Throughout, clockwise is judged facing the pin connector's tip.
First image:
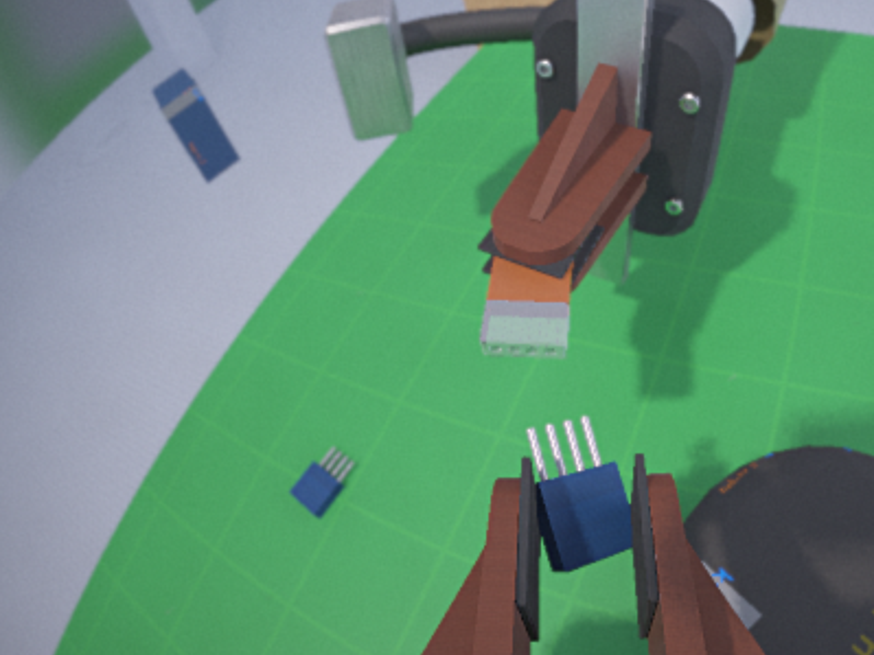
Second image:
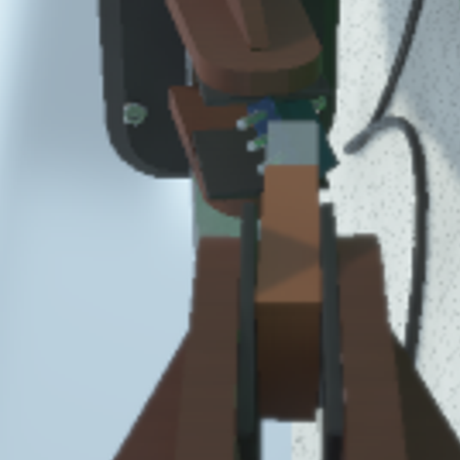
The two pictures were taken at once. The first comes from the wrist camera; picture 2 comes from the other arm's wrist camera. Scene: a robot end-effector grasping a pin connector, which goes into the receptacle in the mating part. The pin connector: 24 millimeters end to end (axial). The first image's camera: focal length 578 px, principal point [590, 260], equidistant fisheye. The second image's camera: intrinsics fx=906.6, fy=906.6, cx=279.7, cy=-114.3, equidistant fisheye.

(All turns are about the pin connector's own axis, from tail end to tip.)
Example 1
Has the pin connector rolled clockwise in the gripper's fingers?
no
